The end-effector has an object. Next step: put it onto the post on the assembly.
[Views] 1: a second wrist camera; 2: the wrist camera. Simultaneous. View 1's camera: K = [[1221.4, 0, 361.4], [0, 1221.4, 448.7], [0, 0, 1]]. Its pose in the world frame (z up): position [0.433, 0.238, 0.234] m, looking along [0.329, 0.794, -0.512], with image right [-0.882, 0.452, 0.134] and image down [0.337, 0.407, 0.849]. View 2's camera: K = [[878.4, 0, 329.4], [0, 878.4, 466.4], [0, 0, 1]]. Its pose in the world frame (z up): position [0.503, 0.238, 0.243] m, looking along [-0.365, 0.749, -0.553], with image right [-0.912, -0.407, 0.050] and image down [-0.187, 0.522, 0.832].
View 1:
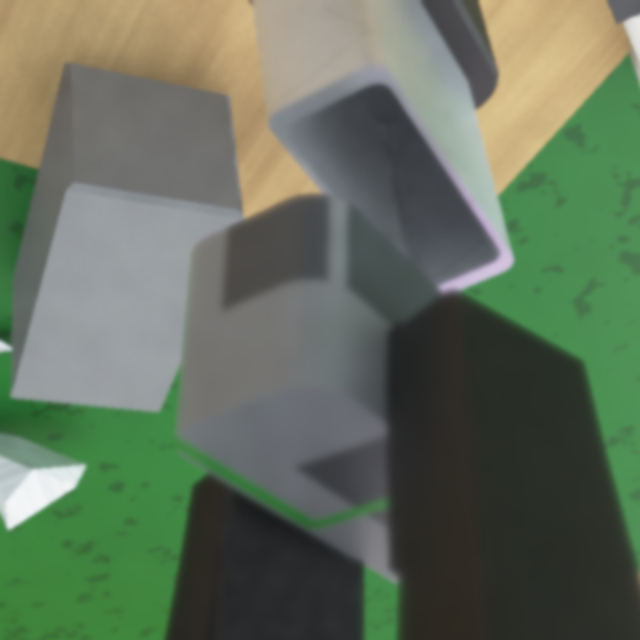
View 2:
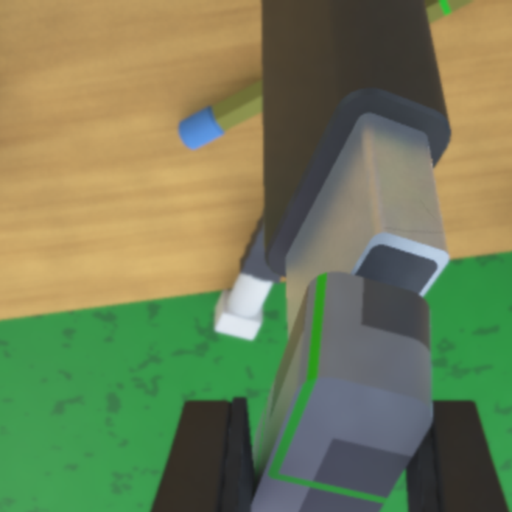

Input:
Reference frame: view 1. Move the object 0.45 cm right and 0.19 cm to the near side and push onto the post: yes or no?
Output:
No. Tilt the object's tail end 8° right, pivoting on its leading end. Twist it 8° clockwise, as seen from its tail end. Then make that move, and slide it straight on.

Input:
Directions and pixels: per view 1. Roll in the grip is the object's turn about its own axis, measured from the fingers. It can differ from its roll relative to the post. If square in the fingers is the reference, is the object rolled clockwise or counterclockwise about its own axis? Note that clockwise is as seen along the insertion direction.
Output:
clockwise
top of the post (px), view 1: [401, 198]
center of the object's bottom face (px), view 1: [373, 324]
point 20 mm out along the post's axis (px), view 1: [438, 381]
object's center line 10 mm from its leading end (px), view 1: [373, 424]
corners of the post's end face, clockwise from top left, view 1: [260, 118], [381, 58], [518, 265], [417, 307]
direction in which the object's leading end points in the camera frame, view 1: [0.00, -0.87, 0.49]
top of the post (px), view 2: [363, 320]
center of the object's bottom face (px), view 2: [335, 379]
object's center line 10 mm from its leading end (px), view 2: [330, 437]
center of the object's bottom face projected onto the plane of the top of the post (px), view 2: [330, 313]
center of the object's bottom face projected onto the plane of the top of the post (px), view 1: [355, 222]

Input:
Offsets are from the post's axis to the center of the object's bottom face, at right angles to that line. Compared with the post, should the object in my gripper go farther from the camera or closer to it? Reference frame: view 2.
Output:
It should go farther from the camera.

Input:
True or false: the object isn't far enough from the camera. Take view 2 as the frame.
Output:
True
